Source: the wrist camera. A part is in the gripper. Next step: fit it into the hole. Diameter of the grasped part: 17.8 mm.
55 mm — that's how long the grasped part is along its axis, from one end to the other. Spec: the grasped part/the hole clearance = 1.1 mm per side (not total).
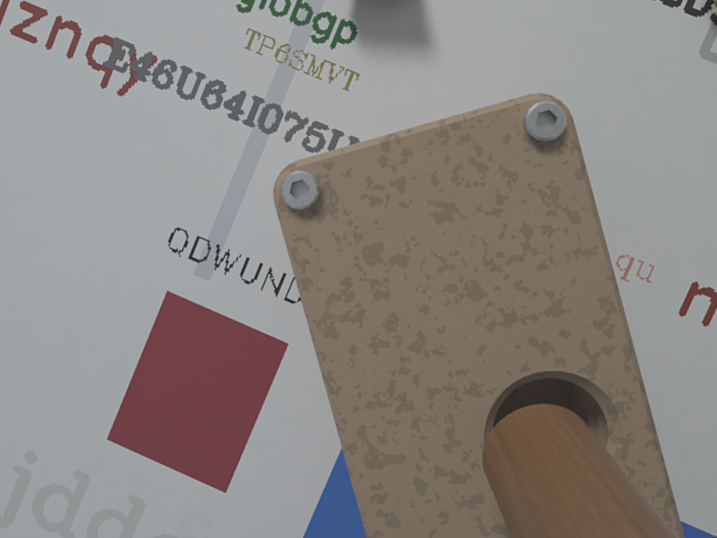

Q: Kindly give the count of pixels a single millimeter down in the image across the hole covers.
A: 5.7
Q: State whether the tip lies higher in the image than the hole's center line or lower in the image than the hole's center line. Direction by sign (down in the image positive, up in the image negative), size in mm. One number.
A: -0.8
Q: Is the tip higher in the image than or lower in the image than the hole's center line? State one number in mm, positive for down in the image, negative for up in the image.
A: -0.8
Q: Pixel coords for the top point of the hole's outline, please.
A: x=554, y=381
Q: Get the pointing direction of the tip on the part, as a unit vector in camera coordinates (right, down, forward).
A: [-0.04, -0.24, 0.97]
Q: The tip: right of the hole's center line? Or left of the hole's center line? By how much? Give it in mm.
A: left, 5.0 mm
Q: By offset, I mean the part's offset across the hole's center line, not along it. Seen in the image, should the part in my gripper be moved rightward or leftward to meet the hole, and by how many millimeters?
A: Rightward, 5.0 mm
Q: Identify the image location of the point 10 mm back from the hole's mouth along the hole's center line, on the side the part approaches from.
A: x=573, y=464
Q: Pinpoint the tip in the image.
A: x=537, y=454
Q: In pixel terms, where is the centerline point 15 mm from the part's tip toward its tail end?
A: x=579, y=525
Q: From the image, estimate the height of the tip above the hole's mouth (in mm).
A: 8.5 mm
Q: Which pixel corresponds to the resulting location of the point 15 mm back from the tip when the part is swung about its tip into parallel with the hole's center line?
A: x=569, y=503
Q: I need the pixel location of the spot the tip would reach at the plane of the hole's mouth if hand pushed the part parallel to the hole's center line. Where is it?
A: x=524, y=433
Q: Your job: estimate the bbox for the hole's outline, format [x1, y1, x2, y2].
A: [495, 381, 612, 495]
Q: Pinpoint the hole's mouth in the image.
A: x=553, y=438
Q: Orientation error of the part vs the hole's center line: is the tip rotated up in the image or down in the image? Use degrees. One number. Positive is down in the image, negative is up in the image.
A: -12
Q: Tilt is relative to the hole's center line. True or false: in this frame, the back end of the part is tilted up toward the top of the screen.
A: False
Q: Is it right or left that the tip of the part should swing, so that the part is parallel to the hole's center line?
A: right
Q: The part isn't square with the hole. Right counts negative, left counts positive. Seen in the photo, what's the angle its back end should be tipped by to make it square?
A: 6°
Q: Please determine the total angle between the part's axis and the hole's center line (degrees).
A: 14°
